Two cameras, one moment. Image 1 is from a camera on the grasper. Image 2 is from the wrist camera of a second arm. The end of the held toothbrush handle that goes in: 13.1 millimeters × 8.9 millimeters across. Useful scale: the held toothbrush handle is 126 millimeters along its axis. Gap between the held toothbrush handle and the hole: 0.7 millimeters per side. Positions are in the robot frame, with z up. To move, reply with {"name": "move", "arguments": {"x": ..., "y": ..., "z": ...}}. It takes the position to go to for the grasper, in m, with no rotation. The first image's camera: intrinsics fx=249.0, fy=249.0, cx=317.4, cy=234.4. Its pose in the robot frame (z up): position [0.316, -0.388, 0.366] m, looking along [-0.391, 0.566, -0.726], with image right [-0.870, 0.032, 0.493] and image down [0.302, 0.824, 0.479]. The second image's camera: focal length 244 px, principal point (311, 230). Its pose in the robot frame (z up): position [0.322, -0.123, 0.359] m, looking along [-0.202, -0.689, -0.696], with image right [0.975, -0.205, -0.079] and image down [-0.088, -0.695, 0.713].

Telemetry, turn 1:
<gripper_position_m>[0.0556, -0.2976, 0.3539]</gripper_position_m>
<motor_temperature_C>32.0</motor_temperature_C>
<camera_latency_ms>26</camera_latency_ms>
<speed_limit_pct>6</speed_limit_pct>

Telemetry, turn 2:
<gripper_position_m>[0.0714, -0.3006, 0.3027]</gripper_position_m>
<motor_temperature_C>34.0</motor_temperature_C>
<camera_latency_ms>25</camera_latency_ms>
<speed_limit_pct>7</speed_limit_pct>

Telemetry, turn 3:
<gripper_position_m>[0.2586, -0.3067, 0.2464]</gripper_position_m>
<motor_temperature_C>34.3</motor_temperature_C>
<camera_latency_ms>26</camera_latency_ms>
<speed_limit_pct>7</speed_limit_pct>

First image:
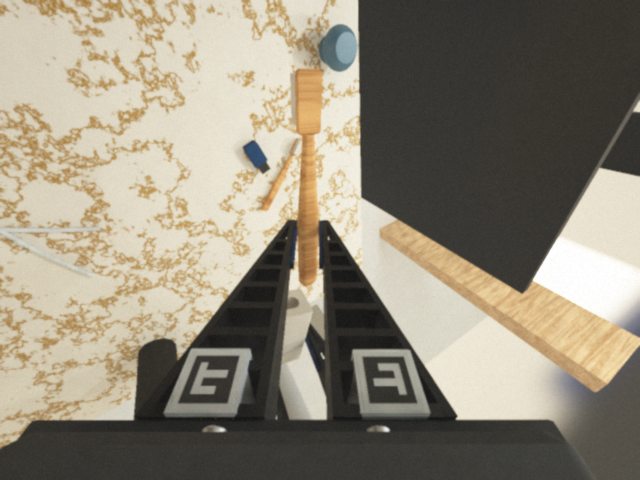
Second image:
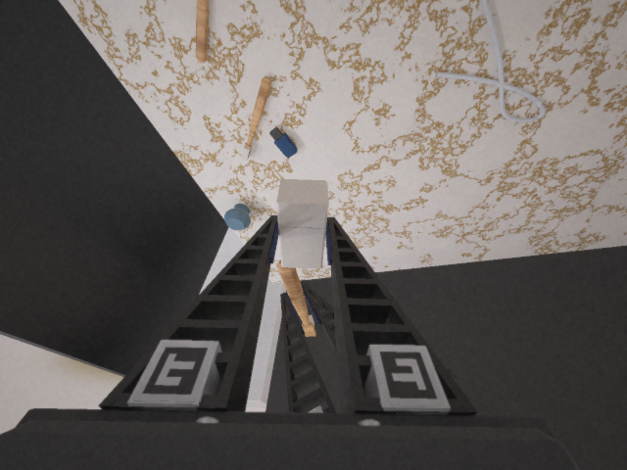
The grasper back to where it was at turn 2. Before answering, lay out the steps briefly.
Now at [0.2586, -0.3067, 0.2464]
Move by [-0.1872, 0.0061, 0.0563]
x: 0.2586 - 0.1872 = 0.0714
y: -0.3067 + 0.0061 = -0.3006
z: 0.2464 + 0.0563 = 0.3027
So: {"name": "move", "arguments": {"x": 0.0714, "y": -0.3006, "z": 0.3027}}
